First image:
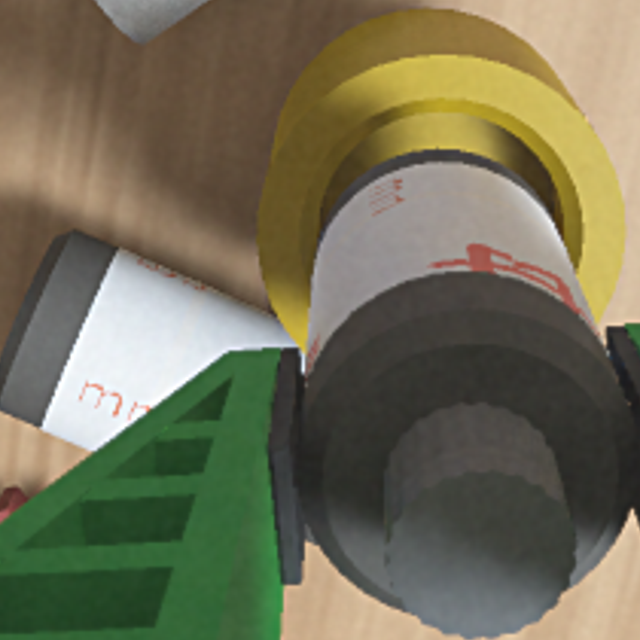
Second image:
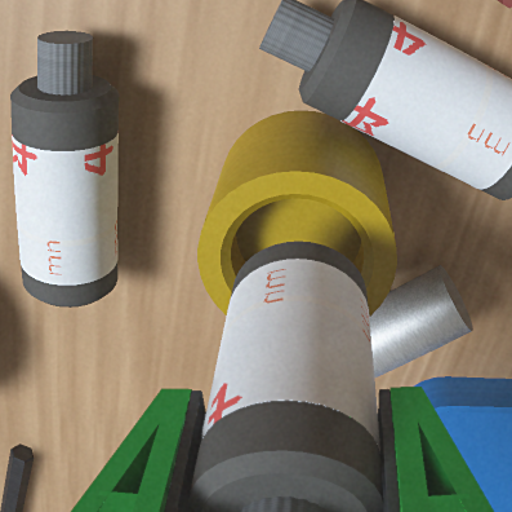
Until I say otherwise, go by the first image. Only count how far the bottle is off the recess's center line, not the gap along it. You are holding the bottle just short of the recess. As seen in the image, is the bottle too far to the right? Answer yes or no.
No

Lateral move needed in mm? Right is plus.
1.0 mm

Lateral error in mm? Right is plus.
-1.0 mm
